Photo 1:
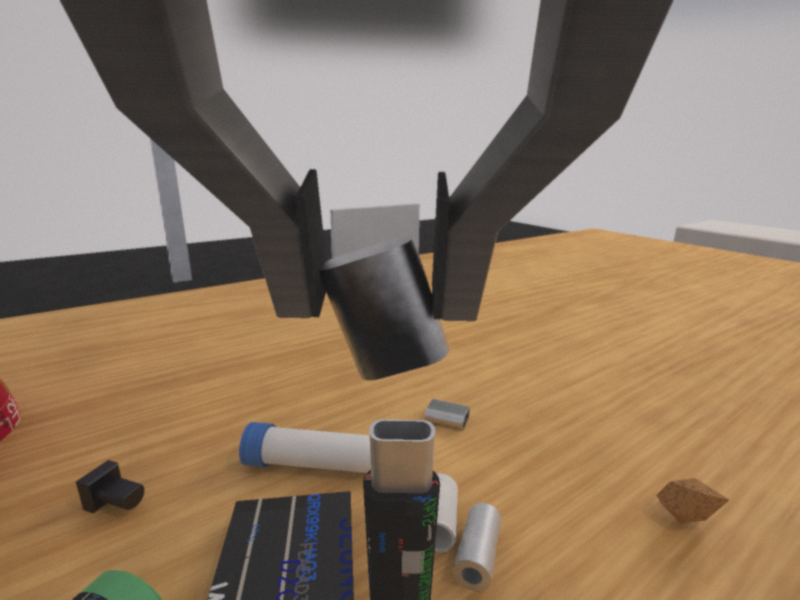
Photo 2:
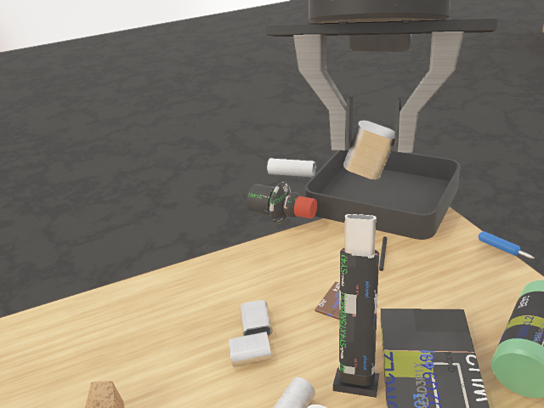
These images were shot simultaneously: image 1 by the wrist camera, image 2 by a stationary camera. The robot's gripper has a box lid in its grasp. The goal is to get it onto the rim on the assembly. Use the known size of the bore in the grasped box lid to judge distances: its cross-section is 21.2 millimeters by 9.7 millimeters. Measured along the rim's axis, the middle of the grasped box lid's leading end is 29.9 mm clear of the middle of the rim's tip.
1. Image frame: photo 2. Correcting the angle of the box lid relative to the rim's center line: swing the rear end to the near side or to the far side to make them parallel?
far side
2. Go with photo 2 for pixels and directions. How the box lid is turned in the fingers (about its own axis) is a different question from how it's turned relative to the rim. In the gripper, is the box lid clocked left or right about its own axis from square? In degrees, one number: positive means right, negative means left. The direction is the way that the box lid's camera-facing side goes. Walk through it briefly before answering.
Across its leading end, its midline runs from x=343, y=163 to x=379, y=177
Square in the fingers, that would run from x=343, y=164 to x=379, y=176
So it's rolled about 2° left
So: -2
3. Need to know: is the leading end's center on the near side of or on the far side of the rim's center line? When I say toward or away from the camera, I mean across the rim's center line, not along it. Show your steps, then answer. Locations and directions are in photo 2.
Photo 2: leading end at x=361, y=170, rim at x=360, y=216
Photo 1: leading end at x=404, y=361, rim at x=402, y=430
Let g be the gap along the axis, d the offset away from photo 2's camera, and s the offset to the right in photo 2
s ≈ 0.0 mm
In photo 2 it looks 29.3 mm out along the axis: 0.93 g + 0.36 d = 29.3
In photo 1 it looks 17.1 mm out along the axis: 0.67 g - 0.74 d - 0.08 s = 17.1
Solving: g = 30.0 mm, d = 4.0 mm
So: far side
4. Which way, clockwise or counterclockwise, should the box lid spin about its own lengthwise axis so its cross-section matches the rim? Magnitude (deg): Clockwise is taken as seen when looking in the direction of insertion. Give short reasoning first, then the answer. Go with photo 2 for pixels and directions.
Across its leading end, its midline runs from x=343, y=163 to x=379, y=177
Matched to the rim, that would run from x=343, y=163 to x=379, y=177
So it's rolled about 0°
So: 0°
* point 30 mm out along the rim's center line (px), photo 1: x=403, y=351
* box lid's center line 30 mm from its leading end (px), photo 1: x=365, y=253
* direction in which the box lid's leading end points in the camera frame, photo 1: [0.31, 0.90, 0.31]
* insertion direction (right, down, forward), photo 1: [-0.02, 0.84, 0.54]
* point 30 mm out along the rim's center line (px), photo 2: x=361, y=172
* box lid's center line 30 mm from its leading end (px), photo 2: x=377, y=129
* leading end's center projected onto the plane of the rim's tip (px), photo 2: x=360, y=214
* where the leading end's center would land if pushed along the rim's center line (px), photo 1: x=403, y=440
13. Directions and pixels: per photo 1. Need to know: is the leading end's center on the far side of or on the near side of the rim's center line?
near side
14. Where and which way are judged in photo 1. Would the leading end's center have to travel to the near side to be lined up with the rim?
no
